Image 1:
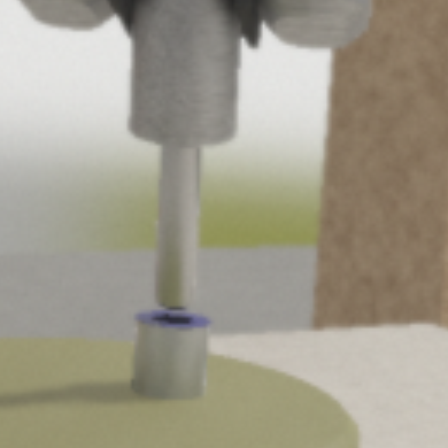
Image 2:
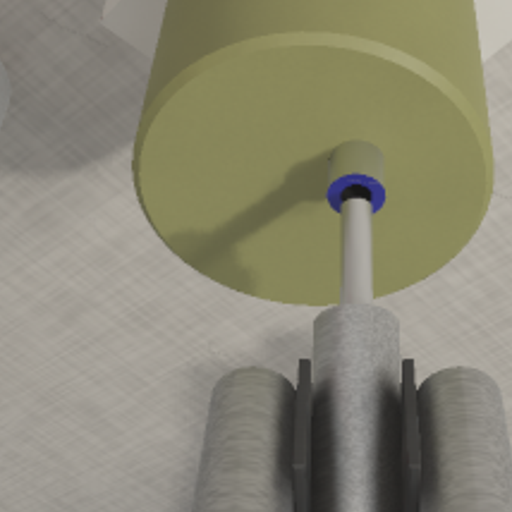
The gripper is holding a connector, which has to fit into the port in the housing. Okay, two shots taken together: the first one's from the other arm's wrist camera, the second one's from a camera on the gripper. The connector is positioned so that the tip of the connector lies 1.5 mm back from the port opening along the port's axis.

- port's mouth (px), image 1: [173, 319]
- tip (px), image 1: [174, 304]
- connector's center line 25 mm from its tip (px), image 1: [185, 60]
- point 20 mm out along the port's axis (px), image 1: [186, 117]
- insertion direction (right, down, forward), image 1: [-0.07, 1.00, 0.01]
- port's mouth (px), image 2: [356, 196]
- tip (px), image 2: [356, 203]
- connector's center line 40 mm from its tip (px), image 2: [356, 494]
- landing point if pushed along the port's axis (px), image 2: [356, 195]
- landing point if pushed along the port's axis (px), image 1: [173, 319]

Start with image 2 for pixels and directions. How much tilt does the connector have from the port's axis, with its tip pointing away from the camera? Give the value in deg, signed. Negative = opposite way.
-13

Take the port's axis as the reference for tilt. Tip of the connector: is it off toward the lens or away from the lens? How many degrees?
Toward the lens, 13°
